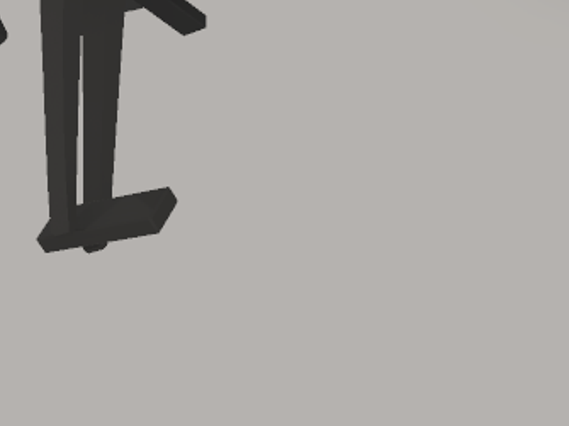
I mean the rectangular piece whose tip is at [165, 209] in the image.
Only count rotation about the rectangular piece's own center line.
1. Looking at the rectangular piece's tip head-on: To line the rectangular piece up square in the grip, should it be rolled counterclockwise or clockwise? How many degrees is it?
Counterclockwise, 31°

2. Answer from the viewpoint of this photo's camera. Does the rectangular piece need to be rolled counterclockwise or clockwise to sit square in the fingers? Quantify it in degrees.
Counterclockwise, 31°

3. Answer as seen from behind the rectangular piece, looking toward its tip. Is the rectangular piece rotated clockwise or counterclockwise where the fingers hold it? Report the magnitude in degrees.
Counterclockwise, 31°
